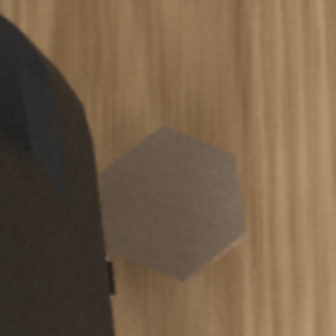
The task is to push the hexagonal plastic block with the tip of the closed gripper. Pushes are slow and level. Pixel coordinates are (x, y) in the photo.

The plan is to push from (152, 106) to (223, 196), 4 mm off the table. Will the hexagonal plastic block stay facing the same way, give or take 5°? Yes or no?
No

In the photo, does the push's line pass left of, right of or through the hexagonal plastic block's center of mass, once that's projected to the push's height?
Right of it

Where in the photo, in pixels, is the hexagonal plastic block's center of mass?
(179, 209)
